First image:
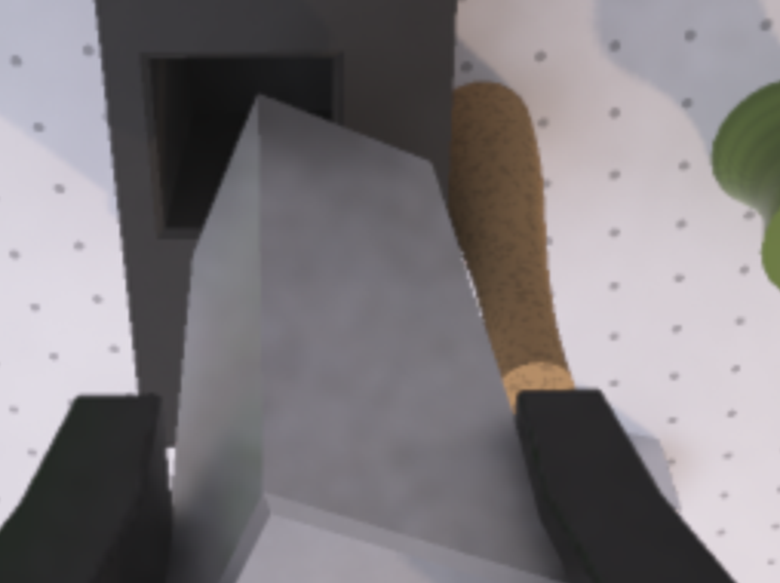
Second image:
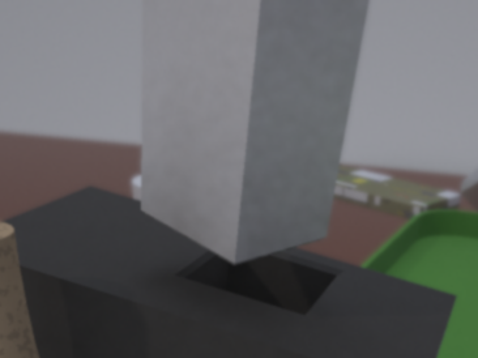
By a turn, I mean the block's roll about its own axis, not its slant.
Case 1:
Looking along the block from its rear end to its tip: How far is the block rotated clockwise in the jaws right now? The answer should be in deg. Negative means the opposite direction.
24
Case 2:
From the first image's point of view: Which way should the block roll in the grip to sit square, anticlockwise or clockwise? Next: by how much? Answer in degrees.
Anticlockwise, 24 degrees
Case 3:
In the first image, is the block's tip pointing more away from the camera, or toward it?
Away
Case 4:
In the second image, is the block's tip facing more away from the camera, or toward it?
Away
